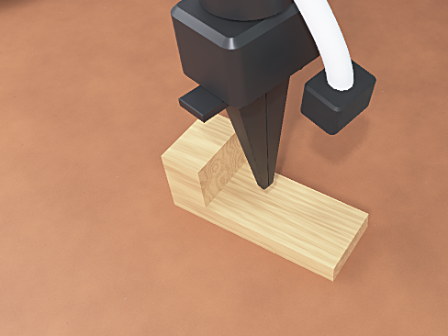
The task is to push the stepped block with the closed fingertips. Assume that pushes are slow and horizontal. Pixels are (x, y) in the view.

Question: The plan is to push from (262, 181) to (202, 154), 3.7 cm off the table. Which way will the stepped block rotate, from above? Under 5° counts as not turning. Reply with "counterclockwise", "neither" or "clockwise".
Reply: neither
